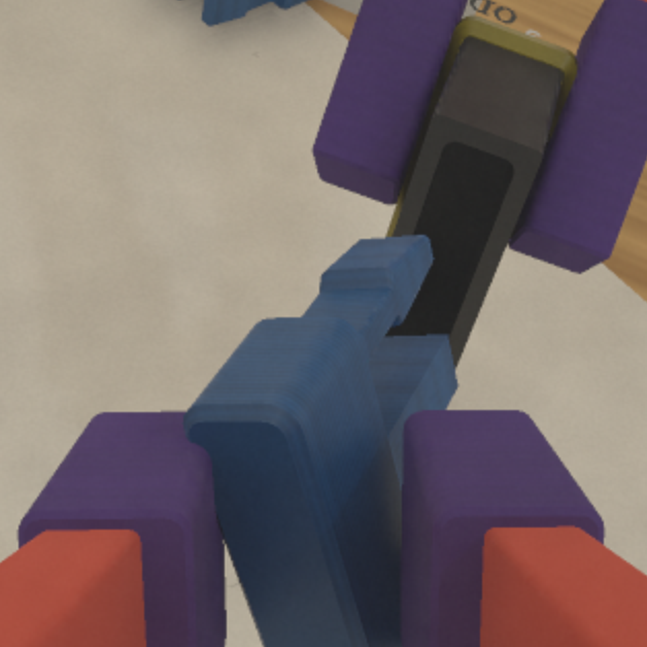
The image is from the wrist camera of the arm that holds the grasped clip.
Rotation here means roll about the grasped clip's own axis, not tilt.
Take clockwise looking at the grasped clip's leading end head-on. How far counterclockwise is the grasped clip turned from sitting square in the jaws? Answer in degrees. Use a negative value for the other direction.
-15
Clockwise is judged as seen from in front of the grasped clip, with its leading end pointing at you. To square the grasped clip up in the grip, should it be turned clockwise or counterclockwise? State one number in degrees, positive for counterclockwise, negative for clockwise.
15
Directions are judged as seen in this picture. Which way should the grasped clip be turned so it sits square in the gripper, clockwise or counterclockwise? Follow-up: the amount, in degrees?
Clockwise, 15°
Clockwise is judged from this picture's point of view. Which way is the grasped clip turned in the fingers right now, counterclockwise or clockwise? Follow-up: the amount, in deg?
Counterclockwise, 15°
